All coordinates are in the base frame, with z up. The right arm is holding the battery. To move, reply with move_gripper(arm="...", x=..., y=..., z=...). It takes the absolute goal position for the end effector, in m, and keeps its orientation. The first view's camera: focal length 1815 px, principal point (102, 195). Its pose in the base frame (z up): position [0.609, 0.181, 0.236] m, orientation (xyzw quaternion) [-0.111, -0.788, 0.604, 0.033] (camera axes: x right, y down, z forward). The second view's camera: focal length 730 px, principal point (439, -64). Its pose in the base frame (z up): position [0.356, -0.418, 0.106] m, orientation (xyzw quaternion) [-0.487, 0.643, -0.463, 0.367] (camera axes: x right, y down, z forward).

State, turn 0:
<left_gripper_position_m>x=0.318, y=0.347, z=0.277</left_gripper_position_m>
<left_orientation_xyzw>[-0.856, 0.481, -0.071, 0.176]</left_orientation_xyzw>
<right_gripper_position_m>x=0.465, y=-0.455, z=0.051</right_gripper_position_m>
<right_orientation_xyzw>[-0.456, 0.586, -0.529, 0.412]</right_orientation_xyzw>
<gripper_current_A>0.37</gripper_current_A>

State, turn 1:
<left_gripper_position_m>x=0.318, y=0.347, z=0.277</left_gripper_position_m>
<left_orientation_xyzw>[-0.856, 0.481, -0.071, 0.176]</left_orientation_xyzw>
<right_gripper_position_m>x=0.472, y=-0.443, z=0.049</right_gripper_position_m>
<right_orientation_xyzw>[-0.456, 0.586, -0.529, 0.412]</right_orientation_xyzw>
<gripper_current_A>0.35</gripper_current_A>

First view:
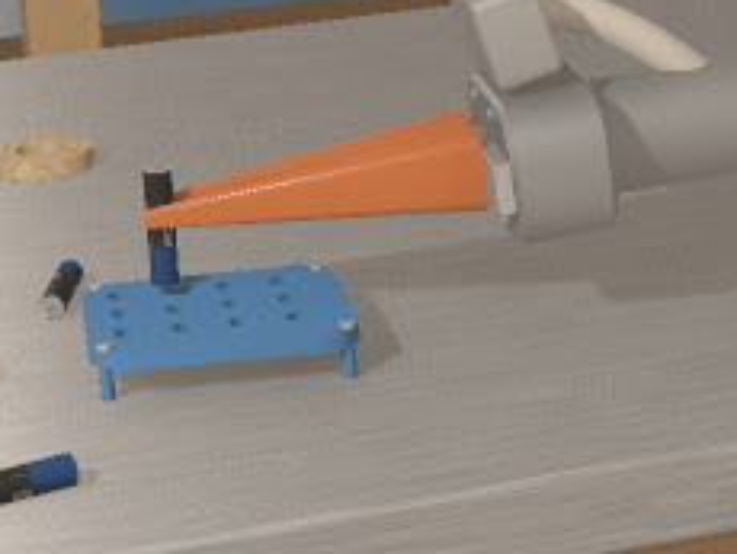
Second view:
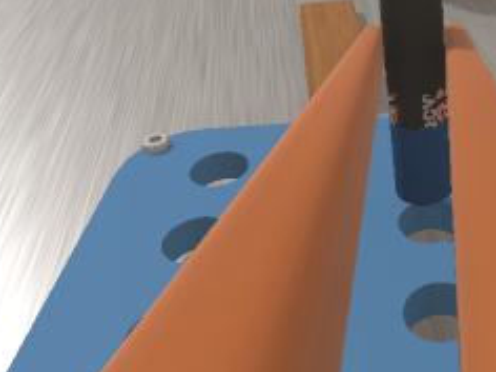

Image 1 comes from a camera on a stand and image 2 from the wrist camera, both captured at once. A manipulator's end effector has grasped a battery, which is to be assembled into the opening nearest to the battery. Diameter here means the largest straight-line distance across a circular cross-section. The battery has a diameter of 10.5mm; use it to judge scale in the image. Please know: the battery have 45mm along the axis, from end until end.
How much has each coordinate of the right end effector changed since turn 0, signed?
x=0.007, y=0.012, z=-0.002
